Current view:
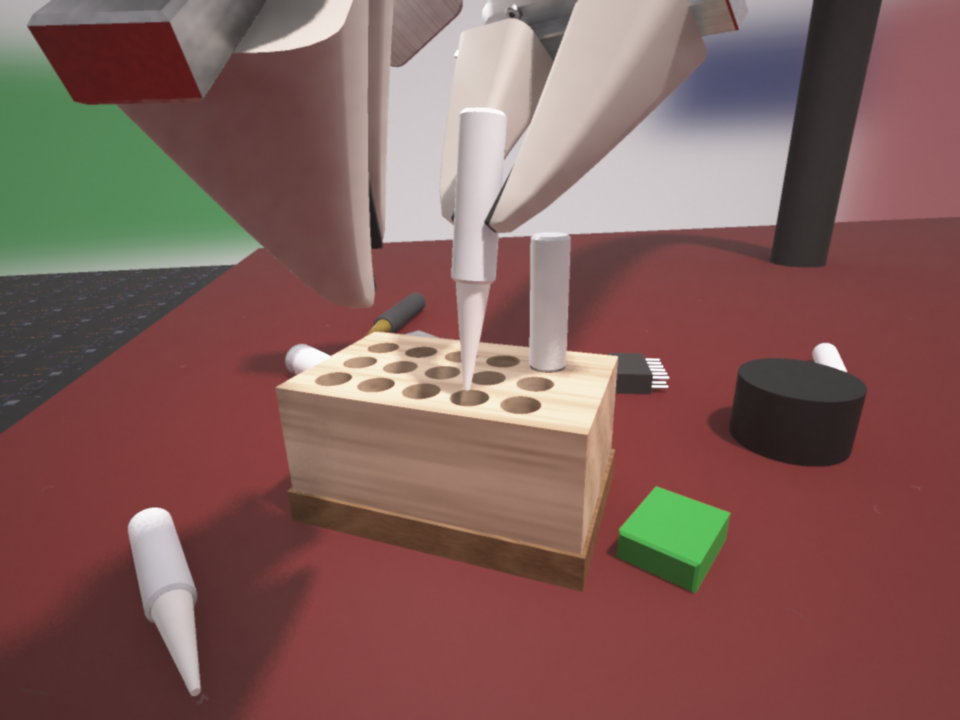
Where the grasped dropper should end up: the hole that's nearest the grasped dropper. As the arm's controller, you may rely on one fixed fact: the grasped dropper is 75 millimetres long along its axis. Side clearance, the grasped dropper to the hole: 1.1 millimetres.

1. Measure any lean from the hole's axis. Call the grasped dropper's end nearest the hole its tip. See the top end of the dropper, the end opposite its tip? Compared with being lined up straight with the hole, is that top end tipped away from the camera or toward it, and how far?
Away from the camera, 6 degrees.

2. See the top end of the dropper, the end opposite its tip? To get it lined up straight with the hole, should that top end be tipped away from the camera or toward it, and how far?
Toward the camera, 6 degrees.

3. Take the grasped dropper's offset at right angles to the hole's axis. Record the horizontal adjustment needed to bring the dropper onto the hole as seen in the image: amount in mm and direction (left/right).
0.7 mm right

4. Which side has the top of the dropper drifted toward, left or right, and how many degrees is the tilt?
Right, 5°
